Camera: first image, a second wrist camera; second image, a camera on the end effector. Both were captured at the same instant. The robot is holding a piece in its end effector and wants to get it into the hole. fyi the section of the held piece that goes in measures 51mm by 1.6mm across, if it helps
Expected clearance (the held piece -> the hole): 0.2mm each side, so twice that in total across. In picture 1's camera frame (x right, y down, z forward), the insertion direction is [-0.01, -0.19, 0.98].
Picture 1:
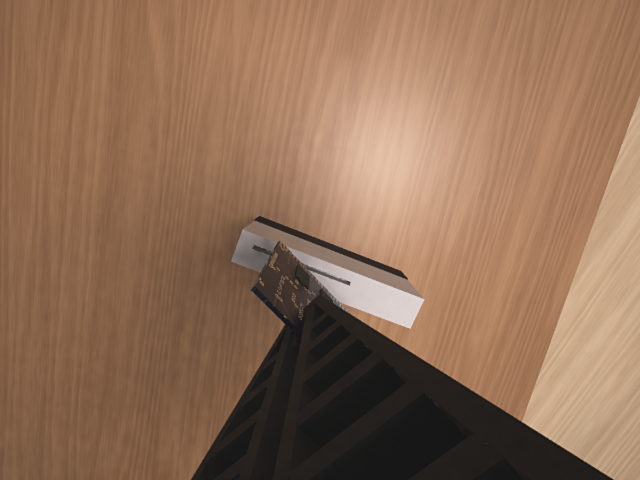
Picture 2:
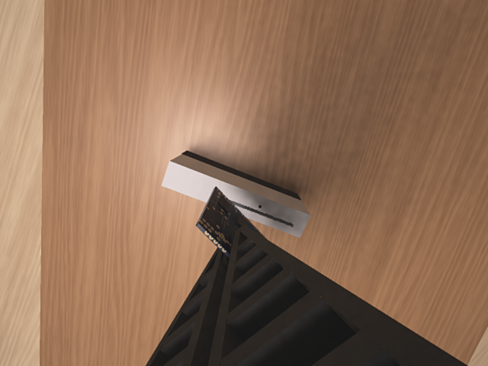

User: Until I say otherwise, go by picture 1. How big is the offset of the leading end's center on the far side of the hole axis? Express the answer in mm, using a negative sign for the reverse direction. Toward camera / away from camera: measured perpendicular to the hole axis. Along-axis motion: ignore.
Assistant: 2.3
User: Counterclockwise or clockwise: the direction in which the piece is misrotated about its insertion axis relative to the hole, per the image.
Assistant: clockwise
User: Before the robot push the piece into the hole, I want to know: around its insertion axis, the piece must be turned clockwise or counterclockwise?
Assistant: Counterclockwise
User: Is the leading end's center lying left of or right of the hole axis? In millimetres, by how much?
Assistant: right, 8.2 mm
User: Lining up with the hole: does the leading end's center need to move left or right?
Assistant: left
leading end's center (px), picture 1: (318, 282)
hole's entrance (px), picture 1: (302, 265)
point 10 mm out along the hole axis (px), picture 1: (301, 271)
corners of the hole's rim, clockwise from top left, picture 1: (254, 245), (350, 282), (348, 285), (252, 249)
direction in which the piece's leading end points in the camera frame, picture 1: [0.00, -0.22, 0.98]
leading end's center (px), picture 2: (245, 218)
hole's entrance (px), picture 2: (257, 212)
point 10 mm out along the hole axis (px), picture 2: (258, 217)
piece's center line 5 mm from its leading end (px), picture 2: (245, 221)
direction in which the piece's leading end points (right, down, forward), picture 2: [0.00, -0.22, 0.98]
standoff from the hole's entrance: 18.1 mm
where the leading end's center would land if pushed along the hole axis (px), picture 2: (245, 207)
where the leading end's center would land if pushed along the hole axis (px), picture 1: (318, 271)
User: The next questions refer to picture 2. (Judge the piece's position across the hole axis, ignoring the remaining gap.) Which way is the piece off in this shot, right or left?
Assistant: It's off to the left.
